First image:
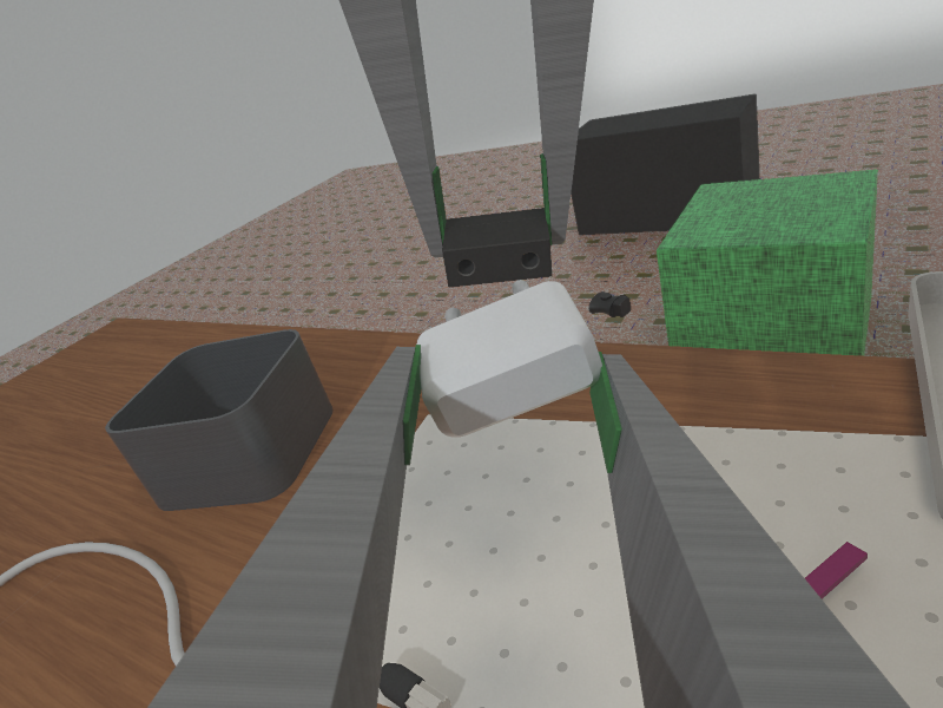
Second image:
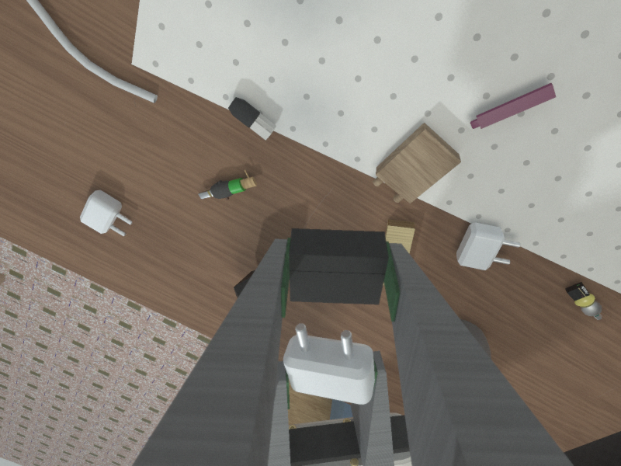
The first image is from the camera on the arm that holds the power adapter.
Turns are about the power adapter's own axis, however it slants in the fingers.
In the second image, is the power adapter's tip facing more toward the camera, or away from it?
Toward

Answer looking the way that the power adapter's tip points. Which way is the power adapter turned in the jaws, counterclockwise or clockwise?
Counterclockwise

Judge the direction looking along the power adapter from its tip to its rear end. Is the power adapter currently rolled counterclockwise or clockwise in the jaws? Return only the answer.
Clockwise
